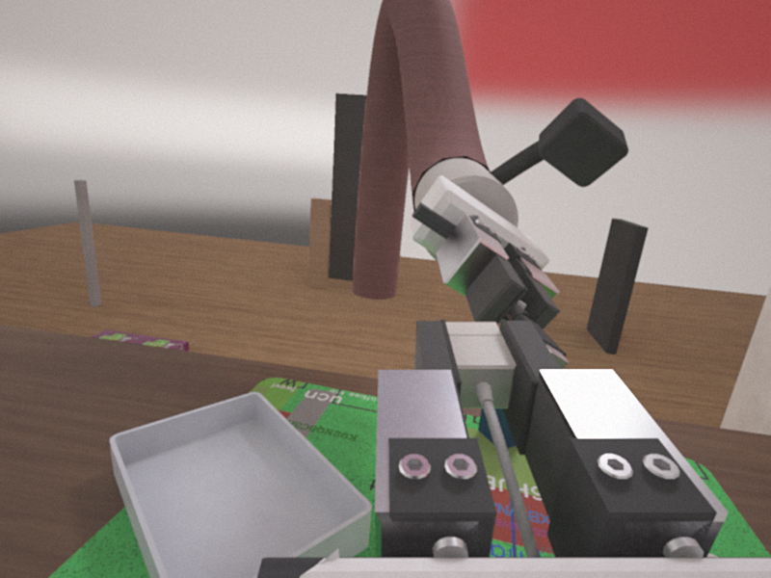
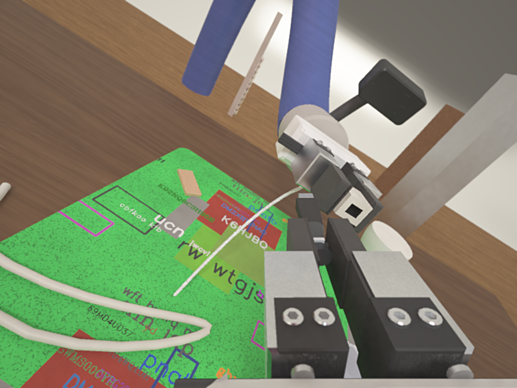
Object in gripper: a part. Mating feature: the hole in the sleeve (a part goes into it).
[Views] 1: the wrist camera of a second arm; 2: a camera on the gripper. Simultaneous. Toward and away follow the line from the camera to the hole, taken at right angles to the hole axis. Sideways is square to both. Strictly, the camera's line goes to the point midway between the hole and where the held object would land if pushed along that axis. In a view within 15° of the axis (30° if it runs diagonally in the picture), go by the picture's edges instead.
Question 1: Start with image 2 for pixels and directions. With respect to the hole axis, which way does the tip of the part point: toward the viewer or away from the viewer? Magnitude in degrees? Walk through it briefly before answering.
If it were straight, the part would be seen about 28° from end-on
It's seen about 32° from end-on
Its back end leans 32 - 28 = 4° away from the viewer, so its tip points toward the viewer
Answer: 4° toward

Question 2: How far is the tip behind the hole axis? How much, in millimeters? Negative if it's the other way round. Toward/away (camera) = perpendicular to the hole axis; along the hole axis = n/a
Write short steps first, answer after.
Image 2: tip at (305, 197), hole at (353, 211)
Image 1: tip at (554, 364), hole at (467, 342)
Let g be the gap along the axis, d the offset away from image 2's camera, and s the offset to the right in image 2
s ≈ -22.2 mm
In image 2 it looks -19.9 mm out along the axis: 0.56 g + 0.82 d + 0.09 s = -19.9
In image 1 it looks 25.2 mm across the axis (right is positive): -0.99 d - 0.16 s = 25.2
Solving: g = 0.1 mm, d = -21.9 mm
Answer: -21.9

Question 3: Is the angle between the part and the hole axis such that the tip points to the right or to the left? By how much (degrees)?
3° right

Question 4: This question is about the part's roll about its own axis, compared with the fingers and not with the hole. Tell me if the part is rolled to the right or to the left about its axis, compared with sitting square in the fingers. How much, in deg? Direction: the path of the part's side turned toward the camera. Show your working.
Across its tip, its midline runs from (298, 197) to (311, 197)
Square in the fingers, that would run from (298, 197) to (311, 197)
So it's rolled about 0°
Answer: 0°

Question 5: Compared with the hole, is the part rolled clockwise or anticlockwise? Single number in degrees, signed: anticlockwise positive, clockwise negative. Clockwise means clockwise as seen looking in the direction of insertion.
33

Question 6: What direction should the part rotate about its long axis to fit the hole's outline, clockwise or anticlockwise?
clockwise
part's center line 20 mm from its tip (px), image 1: (533, 336)
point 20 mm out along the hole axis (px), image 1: (457, 313)
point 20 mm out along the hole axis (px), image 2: (365, 229)
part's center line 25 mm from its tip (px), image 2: (311, 222)
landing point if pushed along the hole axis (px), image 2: (305, 197)
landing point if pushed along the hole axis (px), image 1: (555, 364)
